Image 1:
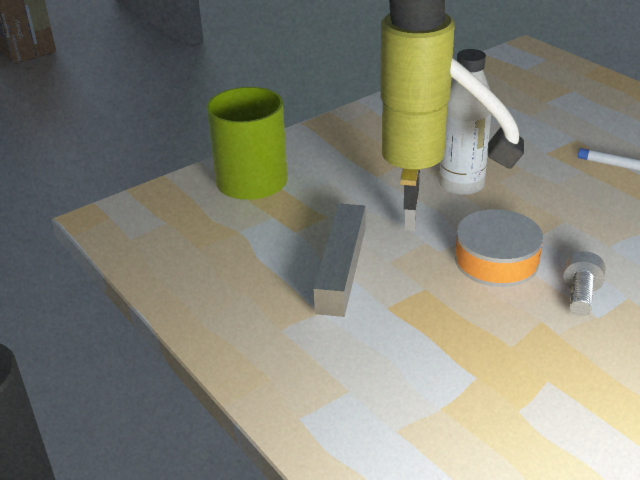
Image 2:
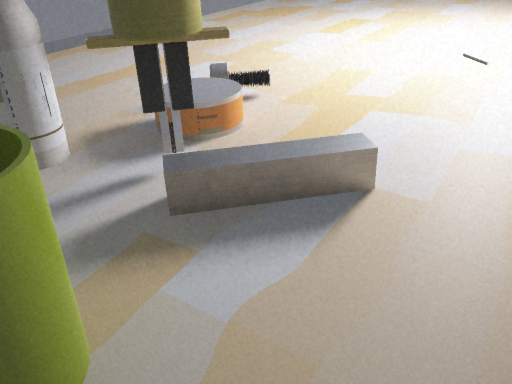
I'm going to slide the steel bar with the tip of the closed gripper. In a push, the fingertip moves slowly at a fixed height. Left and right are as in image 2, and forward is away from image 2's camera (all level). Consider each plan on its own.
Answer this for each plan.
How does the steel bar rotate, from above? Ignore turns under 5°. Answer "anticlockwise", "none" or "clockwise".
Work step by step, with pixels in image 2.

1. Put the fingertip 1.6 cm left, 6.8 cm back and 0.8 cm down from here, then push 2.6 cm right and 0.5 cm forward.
Center of mass: [270, 172]
Path: [137, 202] to [176, 197]
The line of the push goes through the center of mass.
That leaves almost no lever to turn it.
Answer: none

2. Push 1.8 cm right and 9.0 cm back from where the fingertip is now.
Center of mass: [270, 172]
Path: [174, 150] to [180, 206]
Looking along the push, its line passes 6.4 cm right of the center of mass.
Pushing on the right turns it counterclockwise.
Answer: anticlockwise
